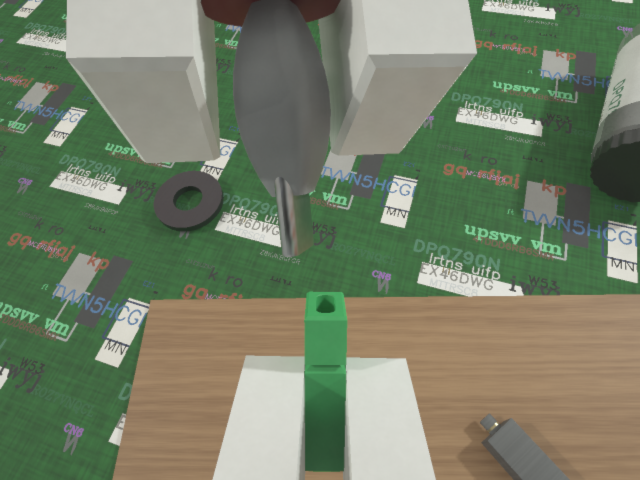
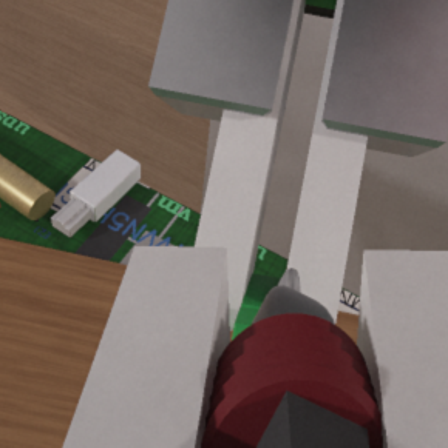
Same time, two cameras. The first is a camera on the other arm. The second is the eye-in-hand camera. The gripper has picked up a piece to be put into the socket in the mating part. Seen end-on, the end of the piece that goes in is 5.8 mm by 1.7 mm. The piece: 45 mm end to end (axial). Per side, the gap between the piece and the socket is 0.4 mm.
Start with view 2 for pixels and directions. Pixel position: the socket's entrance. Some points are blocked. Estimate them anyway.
(248, 363)
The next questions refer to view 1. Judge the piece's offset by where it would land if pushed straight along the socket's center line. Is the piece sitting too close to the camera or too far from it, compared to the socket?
Too close
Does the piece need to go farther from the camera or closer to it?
Farther from the camera, by 13.7 mm.
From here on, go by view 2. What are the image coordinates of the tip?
(282, 290)
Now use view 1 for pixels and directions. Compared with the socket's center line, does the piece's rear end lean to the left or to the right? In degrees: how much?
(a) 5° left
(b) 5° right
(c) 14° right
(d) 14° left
a
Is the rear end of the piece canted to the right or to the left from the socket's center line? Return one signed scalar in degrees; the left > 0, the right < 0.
5
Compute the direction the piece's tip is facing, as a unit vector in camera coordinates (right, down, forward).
[0.09, 0.98, 0.20]
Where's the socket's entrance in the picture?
(325, 303)
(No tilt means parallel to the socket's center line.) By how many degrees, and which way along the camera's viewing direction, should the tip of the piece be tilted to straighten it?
2° away from the camera
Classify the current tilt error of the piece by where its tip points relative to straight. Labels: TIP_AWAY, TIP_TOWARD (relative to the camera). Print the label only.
TIP_TOWARD
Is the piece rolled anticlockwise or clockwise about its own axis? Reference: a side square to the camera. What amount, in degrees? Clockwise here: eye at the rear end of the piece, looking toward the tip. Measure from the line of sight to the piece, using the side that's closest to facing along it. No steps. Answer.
22° clockwise
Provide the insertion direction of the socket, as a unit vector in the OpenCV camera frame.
[0.00, 0.97, 0.24]
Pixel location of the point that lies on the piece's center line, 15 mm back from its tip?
(283, 91)
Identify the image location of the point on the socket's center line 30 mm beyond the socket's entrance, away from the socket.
(327, 67)
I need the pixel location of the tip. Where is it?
(298, 249)
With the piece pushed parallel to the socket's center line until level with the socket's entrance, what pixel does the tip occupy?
(299, 352)
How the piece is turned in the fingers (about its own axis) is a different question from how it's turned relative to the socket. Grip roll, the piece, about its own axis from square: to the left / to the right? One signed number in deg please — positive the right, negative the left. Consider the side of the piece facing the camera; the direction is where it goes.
-27
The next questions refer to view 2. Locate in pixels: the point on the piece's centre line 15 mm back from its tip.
(287, 351)
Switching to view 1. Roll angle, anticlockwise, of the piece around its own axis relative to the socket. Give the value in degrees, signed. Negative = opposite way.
-18
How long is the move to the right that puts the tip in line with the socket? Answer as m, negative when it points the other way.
0.0031
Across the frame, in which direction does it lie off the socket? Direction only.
left
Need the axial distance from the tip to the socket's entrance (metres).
0.0111
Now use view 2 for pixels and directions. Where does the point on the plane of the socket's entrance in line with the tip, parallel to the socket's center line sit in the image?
(287, 263)
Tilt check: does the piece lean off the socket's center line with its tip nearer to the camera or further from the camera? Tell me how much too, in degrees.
2° nearer
